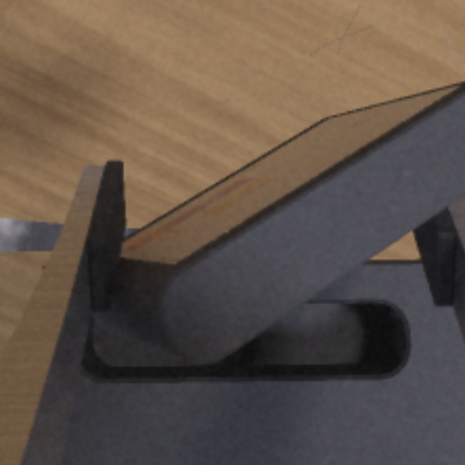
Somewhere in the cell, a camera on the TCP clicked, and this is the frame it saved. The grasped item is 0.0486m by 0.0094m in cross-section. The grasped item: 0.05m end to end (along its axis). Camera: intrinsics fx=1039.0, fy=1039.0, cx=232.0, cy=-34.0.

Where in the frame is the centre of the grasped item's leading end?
(226, 213)
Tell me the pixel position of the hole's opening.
(241, 340)
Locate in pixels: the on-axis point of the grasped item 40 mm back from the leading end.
(330, 208)
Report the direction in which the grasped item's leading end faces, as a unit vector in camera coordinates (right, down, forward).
[-0.30, 0.23, 0.93]
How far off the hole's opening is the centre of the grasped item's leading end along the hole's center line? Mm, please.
Unclear when looking along the axis: about 2 to 19 mm. A side view would settle it.
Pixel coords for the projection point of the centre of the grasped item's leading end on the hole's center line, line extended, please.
(241, 345)
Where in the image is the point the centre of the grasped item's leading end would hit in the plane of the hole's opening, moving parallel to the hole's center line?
(227, 214)
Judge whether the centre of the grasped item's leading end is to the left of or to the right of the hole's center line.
left
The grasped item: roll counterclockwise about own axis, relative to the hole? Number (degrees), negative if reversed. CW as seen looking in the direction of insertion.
29
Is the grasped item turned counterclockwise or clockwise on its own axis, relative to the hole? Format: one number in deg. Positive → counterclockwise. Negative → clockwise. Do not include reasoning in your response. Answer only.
29
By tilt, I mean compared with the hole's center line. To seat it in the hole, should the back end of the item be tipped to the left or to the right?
left
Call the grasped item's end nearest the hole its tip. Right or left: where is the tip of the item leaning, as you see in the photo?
left
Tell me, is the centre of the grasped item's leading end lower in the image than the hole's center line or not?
no
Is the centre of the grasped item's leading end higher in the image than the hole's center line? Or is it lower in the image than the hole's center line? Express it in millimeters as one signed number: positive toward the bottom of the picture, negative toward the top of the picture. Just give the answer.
-18.4
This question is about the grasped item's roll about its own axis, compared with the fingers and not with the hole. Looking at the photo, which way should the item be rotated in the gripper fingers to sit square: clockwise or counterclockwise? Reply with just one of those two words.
clockwise
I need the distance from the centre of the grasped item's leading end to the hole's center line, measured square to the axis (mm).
18.6 mm
